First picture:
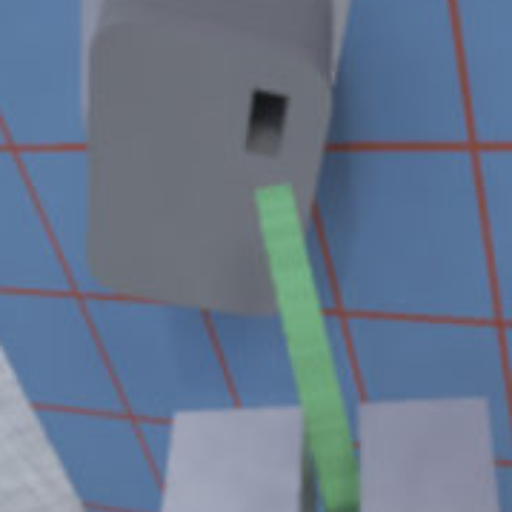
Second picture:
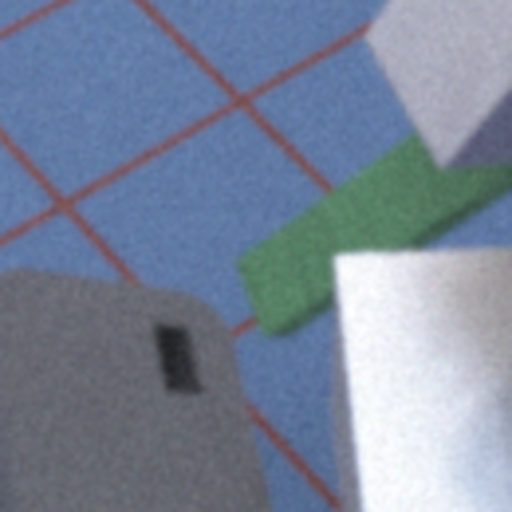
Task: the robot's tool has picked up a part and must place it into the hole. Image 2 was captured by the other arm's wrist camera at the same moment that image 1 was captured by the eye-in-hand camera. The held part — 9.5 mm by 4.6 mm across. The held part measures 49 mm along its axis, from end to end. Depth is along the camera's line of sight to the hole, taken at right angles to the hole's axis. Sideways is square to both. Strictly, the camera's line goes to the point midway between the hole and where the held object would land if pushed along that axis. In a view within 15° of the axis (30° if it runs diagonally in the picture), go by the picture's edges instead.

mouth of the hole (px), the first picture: (266, 124)
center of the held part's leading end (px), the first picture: (276, 212)
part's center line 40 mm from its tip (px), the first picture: (334, 462)
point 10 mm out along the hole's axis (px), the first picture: (262, 167)
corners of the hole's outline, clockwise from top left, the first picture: (253, 88), (289, 96), (278, 158), (244, 151)
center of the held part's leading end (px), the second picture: (261, 299)
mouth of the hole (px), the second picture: (177, 359)
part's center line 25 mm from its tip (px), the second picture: (420, 190)
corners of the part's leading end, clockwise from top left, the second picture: (233, 261), (260, 262), (288, 337), (261, 338)
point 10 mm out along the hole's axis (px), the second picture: (214, 310)
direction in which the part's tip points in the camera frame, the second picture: [-0.65, 0.37, 0.66]
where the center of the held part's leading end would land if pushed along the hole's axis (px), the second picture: (198, 377)
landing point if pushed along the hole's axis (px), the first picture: (280, 143)
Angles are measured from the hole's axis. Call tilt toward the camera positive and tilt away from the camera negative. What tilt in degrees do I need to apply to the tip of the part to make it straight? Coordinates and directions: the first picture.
-7.3°
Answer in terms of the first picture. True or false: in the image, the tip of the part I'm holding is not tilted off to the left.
False
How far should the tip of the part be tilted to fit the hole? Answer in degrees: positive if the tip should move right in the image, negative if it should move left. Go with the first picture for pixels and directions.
+12.2°
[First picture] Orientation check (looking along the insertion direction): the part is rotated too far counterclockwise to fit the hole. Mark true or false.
True
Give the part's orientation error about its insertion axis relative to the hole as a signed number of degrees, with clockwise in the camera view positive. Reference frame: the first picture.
-16.2°
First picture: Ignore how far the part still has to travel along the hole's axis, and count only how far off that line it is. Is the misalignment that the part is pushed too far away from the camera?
Yes
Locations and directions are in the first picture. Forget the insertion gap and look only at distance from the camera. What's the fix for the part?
Move it toward the camera.
